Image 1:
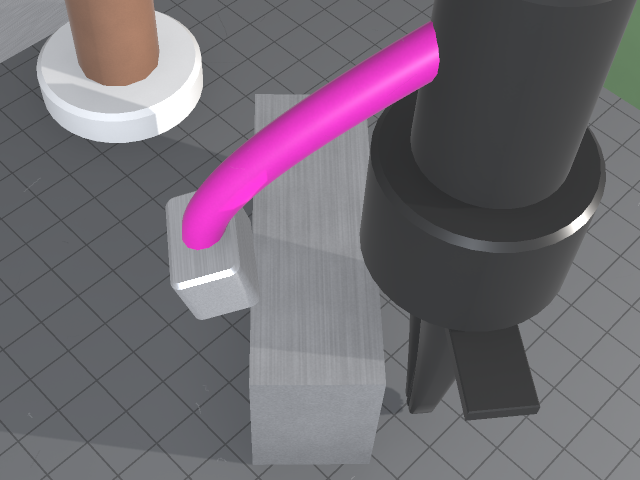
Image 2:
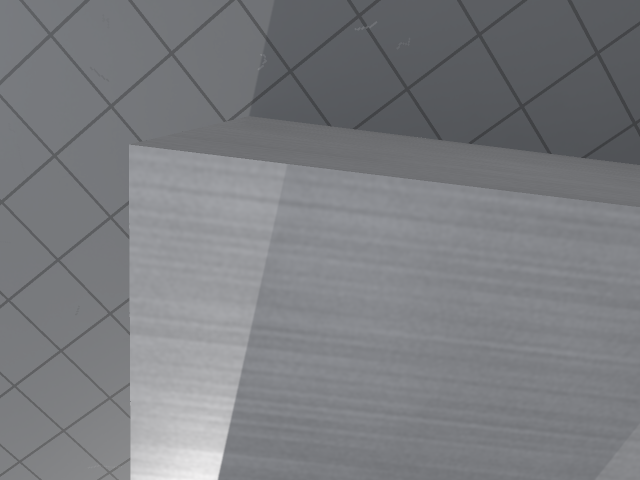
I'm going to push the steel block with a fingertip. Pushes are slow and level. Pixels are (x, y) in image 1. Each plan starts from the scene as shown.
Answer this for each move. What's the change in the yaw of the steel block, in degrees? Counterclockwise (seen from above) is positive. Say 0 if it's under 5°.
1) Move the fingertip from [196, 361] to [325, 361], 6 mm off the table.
29
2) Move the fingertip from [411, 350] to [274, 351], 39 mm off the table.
-32
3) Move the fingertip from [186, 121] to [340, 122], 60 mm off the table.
-26
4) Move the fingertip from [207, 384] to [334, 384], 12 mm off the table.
30
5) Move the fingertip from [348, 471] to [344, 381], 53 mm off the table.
0
